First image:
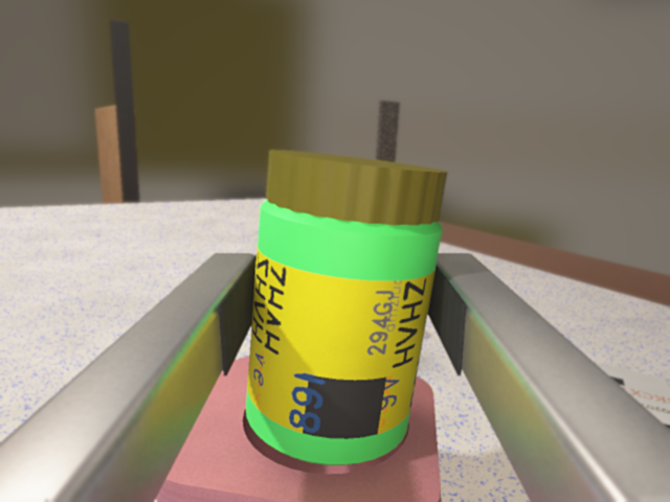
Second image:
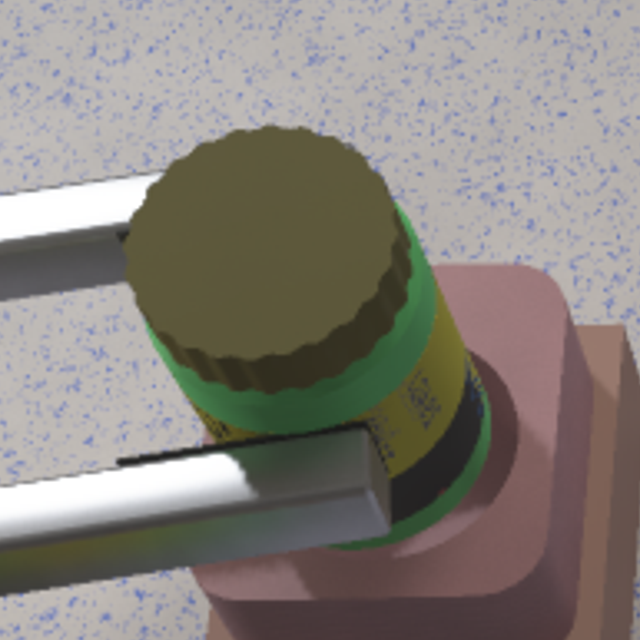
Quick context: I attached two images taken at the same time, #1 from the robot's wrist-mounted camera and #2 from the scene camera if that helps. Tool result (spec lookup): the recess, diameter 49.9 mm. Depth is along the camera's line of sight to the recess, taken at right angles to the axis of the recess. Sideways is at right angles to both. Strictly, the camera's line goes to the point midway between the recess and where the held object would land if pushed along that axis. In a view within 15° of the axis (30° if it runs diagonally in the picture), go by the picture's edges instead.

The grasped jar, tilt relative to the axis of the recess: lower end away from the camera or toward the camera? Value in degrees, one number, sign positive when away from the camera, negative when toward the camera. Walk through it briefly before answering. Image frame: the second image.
Lower end at [367, 440]
50 mm back along its center line: [297, 310]
If it were straight, that would be at [296, 294]
The difference has a component of 15.0 px toward the camera
At about 4.73 px/mm, that's 15.0 / 4.73 = 3.2 mm
Its top leans asin(3.2 / 50) = 4° that way, so its lower end points away from the camera
Final answer: 4

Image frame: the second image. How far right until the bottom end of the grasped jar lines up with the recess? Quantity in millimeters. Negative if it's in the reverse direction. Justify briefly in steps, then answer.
Lower end at [367, 440], recess at [386, 444]
Gap along the axis ≈ 2.5 mm
Pushed straight in, it lands at [370, 447]
Its miss has a component of 16.3 px left
Scale that way ≈ 5.42 px/mm
Offset = 16.3 / 5.42 = 3.0 mm
Final answer: 3.0
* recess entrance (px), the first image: [326, 414]
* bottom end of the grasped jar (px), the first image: [327, 413]
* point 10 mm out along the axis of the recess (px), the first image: [327, 384]
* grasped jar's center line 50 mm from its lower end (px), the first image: [347, 250]
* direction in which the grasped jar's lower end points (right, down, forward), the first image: [-0.12, 0.96, 0.24]
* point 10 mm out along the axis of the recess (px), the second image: [374, 416]
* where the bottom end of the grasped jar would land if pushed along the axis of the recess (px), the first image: [326, 420]
